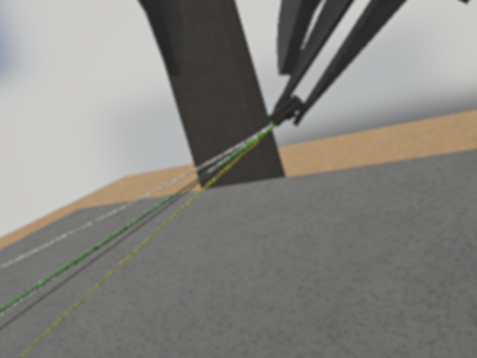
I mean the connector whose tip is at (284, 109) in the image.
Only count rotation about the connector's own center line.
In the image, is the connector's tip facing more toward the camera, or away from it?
toward
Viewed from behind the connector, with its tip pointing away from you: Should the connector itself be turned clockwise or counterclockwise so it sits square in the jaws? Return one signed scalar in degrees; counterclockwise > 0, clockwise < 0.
-19.3
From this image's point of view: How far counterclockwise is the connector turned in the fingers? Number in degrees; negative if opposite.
-19.3
